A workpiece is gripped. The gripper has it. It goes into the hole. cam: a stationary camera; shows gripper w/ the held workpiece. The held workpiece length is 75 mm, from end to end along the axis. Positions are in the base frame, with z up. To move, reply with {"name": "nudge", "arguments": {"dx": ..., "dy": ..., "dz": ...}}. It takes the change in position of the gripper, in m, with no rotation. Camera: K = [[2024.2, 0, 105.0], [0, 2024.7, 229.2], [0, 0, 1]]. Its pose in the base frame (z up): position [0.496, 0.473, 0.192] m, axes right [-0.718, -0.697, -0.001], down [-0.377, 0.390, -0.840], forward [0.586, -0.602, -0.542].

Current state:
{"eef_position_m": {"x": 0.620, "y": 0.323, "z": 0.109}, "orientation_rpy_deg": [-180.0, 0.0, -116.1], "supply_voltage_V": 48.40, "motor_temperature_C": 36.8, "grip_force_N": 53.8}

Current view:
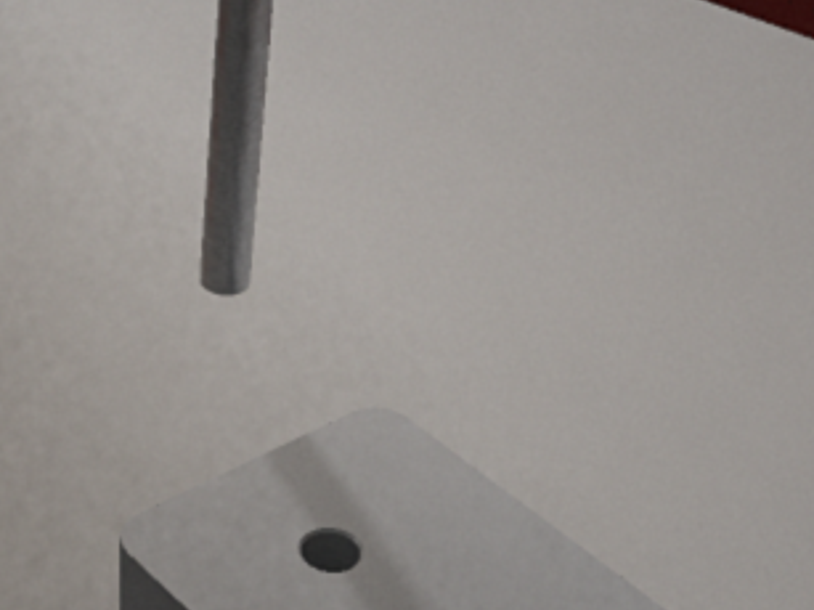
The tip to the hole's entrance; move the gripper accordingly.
{"name": "nudge", "arguments": {"dx": -0.032, "dy": 0.020, "dz": -0.009}}
